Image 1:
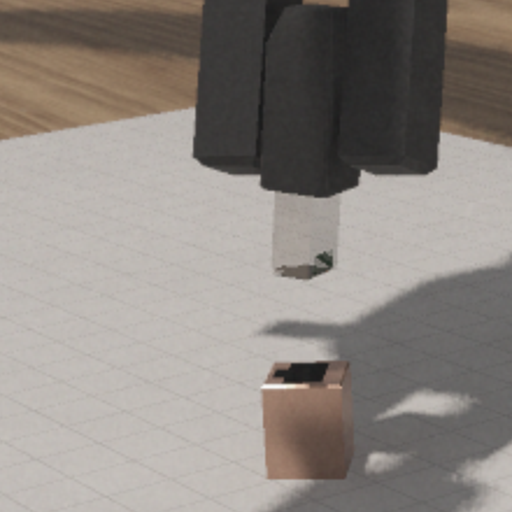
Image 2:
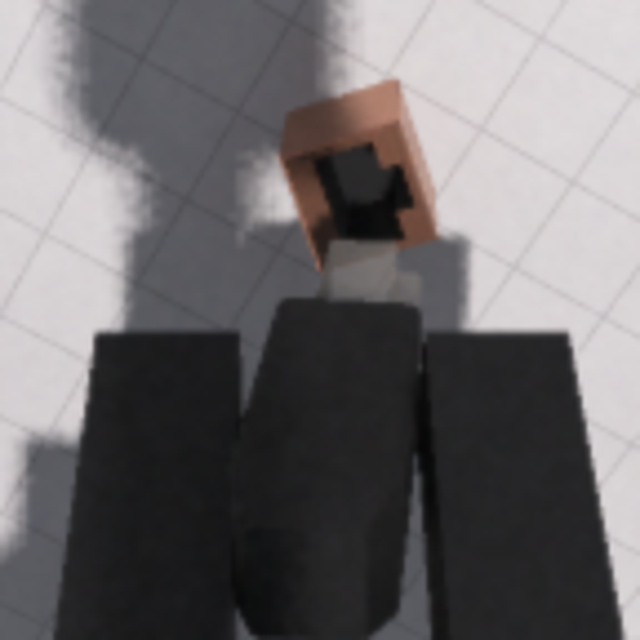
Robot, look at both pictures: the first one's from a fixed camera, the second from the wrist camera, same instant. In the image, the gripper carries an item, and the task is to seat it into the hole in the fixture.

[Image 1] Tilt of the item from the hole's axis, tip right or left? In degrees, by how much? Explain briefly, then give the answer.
Tip at (305, 272)
30 mm back along its center line: (314, 102)
If it were straight, that would be at (296, 102)
The difference has a component of 18.1 px right
At about 5.83 px/mm, that's 18.1 / 5.83 = 3.1 mm
Its tail end leans asin(3.1 / 30) = 6° that way, so its tip points left
Answer: left, 6°
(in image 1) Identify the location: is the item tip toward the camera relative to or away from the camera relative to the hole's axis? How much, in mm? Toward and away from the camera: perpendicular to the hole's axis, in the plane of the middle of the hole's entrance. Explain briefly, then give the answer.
Image 1: tip at (305, 272), hole at (306, 372)
Image 2: tip at (364, 292), hole at (359, 199)
Let g be the gap along the axis, d the offset away from image 1's camera, and s the offset to the right in image 1
s ≈ 0.8 mm
In image 1 it looks 17.6 mm out along the axis: 0.95 g + 0.3 d = 17.6
In image 2 it looks 9.3 mm out along the axis: 0.35 g + 0.82 d + 0.45 s = 9.3
Solving: g = 17.4 mm, d = 3.5 mm
Answer: away, 3.5 mm
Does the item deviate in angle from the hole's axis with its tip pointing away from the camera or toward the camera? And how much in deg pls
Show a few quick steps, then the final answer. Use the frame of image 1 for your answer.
Tip at (305, 272)
30 mm back along its center line: (314, 102)
If it were straight, that would be at (296, 102)
The difference has a component of 0.8 px away from the camera
At about 1.07 px/mm, that's 0.8 / 1.07 = 0.7 mm
Its tail end leans asin(0.7 / 30) = 1° that way, so its tip points toward the camera
Answer: toward, 1°
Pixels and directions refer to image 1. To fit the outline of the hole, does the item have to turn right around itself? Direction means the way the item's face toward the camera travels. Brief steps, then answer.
Across its tip, its midline runs from (283, 268) to (328, 275)
Matched to the hole, that would run from (280, 270) to (330, 274)
So it's rolled about 19° left
Answer: yes
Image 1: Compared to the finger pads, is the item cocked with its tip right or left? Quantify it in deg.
left, 8°
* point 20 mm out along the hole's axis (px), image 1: (300, 262)
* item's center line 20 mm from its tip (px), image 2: (343, 398)
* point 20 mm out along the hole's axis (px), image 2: (356, 271)
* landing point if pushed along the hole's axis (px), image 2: (365, 228)
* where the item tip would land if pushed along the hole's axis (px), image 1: (310, 367)
